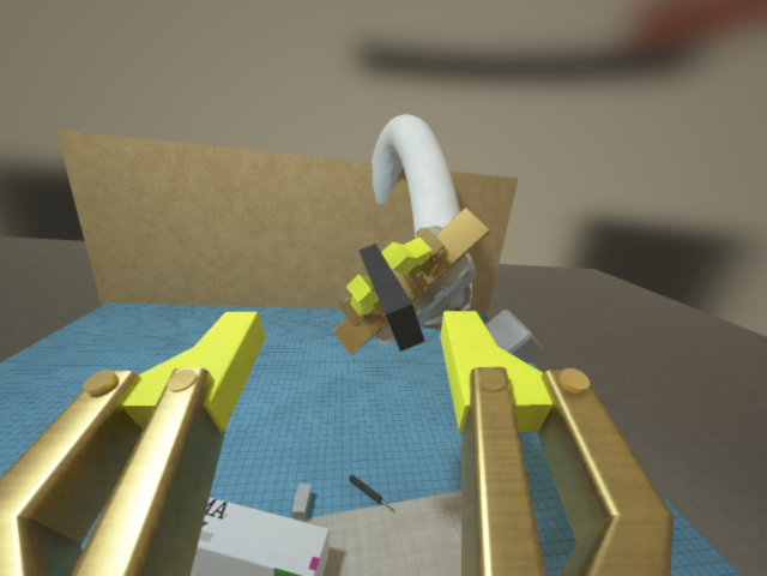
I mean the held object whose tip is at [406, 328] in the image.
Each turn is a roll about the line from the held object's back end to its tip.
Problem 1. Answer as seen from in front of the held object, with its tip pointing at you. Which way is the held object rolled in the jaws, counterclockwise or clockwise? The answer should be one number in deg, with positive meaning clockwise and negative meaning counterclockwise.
24
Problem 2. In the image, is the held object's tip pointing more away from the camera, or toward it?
toward
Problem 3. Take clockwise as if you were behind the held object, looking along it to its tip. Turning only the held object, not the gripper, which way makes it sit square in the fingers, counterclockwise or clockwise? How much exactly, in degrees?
24 degrees clockwise
